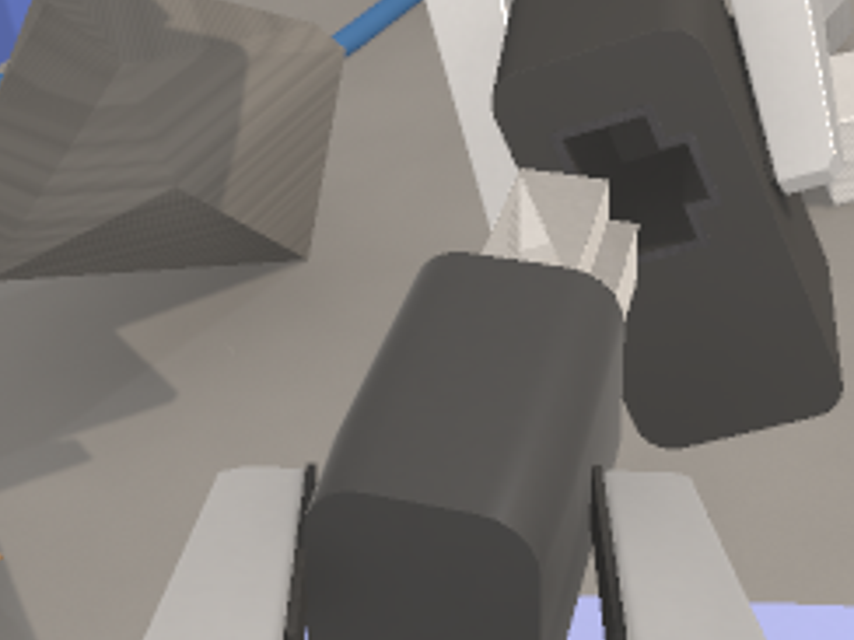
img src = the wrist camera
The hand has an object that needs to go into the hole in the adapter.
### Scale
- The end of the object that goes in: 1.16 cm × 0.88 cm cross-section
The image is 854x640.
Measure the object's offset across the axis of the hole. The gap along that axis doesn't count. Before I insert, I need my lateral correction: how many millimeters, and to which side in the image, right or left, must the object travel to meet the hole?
5 mm, right
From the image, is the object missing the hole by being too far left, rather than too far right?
Yes
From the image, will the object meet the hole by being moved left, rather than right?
No
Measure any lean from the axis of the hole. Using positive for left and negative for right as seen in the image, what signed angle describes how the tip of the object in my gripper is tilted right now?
-8°
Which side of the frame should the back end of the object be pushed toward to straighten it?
Right
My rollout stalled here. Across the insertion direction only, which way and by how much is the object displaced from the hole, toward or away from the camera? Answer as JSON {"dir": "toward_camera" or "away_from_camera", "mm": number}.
{"dir": "toward_camera", "mm": 2}
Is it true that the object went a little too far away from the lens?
No
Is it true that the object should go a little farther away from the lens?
Yes
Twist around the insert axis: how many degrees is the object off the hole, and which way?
22°, clockwise
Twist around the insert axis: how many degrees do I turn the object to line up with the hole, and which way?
22°, counterclockwise
